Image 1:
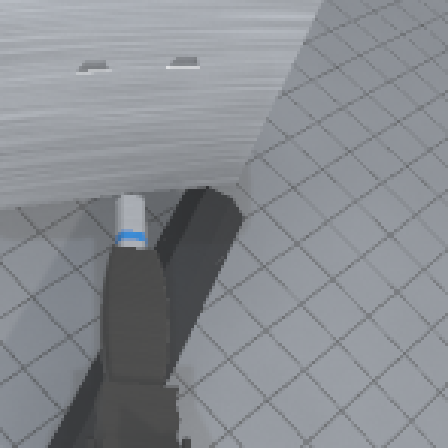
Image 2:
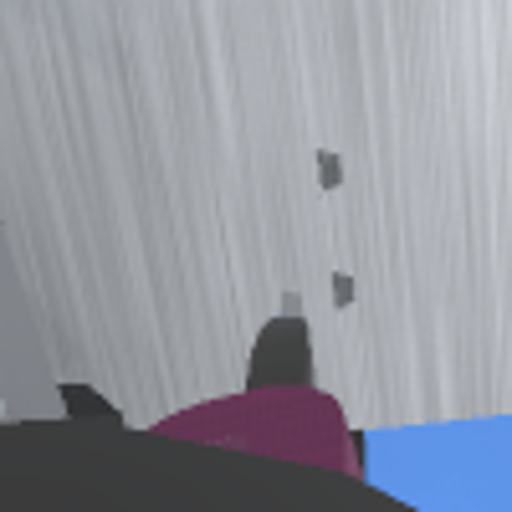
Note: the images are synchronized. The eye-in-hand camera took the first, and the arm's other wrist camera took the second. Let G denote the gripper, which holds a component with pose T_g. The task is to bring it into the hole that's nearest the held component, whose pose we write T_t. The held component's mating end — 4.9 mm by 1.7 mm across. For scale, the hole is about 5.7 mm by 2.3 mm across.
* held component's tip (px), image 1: (131, 198)
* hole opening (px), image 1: (93, 67)
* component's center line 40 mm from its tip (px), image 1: (135, 428)
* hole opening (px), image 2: (329, 171)
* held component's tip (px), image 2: (294, 310)
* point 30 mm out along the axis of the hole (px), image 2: (339, 326)
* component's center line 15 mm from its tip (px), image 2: (288, 371)
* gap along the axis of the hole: 26.6 mm
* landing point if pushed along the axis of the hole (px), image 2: (292, 175)
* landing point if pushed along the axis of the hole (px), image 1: (90, 84)

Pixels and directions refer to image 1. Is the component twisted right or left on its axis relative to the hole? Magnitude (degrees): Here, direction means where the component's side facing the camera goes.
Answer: Unclear from this view: probably between 22° left and 8° right. A closer look or another angle would help.

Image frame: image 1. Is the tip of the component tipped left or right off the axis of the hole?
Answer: right

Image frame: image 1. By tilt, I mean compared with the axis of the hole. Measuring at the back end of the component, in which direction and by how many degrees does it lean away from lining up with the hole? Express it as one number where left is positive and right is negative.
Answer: +14°

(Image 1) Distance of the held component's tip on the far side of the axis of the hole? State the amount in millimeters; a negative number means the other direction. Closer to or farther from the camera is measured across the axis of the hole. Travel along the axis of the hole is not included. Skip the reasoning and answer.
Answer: +4.0

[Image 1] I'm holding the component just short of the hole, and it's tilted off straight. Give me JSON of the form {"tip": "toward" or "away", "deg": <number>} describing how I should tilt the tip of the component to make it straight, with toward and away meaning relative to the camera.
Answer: {"tip": "toward", "deg": 5}

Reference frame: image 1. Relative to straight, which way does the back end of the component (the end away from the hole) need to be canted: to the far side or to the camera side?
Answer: Far side
